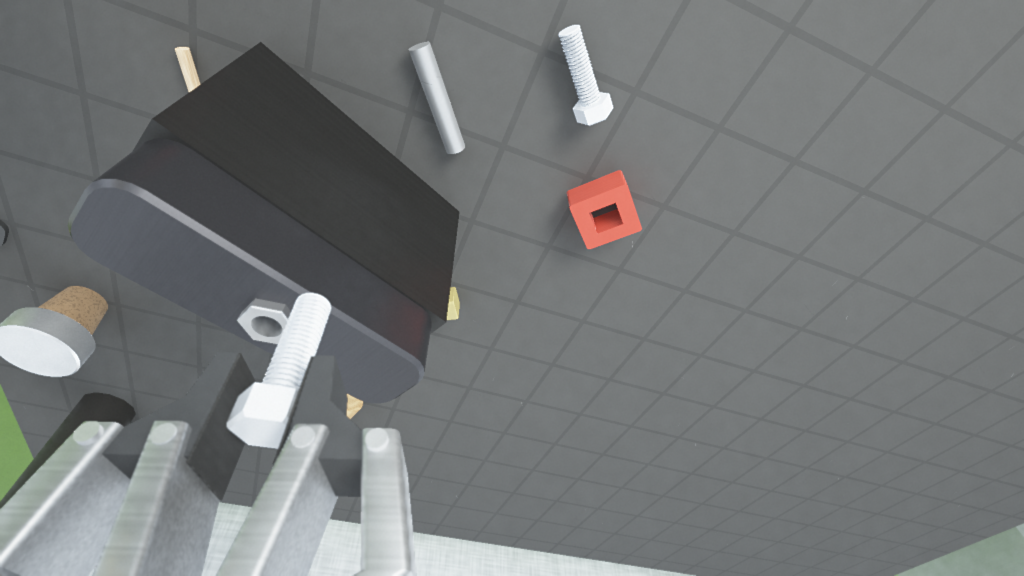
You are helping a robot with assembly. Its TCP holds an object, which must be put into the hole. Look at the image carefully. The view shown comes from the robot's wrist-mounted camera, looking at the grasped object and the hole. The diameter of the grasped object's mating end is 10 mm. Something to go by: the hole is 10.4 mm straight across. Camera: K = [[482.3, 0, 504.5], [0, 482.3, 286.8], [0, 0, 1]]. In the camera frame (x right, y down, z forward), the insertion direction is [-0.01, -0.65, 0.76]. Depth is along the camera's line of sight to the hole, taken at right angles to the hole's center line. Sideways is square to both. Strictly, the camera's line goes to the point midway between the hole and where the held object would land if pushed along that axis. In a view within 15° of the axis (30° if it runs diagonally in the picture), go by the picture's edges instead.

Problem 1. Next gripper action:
Swing the object's tail end 3° toward the viewer, pivoting on its leading end. Move the object 9.8 mm to the left and 31.4 mm away from the viewer. Then slide it straight in.

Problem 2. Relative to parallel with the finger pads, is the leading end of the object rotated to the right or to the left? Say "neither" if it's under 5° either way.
neither
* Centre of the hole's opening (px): [266, 326]
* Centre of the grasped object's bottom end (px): [314, 304]
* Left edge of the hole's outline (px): [251, 321]
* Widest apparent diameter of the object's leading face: 34 px
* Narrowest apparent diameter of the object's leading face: 21 px
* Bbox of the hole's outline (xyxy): [250, 316, 282, 337]
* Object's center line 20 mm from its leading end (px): [293, 358]
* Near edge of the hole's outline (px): [270, 317]
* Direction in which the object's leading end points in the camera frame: [-0.01, -0.70, 0.71]
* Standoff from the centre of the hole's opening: 11.8 mm
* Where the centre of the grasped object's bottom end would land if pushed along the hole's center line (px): [325, 278]
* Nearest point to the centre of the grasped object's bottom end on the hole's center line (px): [253, 352]
